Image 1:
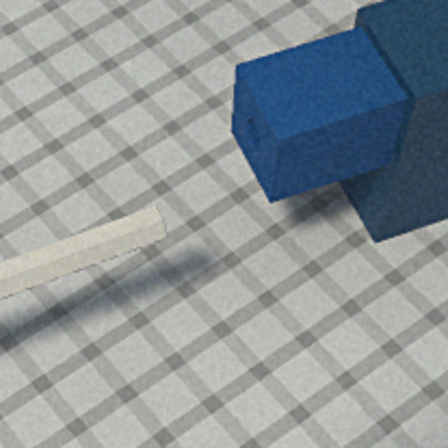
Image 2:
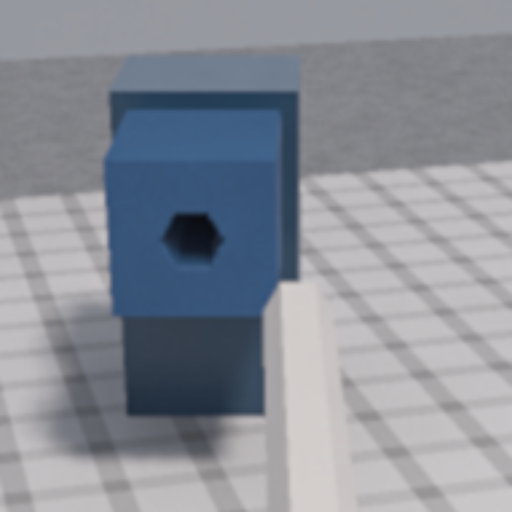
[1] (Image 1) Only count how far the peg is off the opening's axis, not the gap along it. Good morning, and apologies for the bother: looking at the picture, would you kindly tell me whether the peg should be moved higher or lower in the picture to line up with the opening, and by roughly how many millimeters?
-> Higher, by 11.5 mm
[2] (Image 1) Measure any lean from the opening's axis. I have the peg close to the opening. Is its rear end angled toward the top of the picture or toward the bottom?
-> Bottom
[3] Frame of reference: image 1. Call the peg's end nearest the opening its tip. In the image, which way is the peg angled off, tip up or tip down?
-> Tip up
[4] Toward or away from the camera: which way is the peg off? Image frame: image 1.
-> Toward the camera
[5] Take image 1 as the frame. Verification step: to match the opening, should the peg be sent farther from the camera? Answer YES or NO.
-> YES
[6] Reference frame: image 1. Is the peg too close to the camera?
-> Yes.
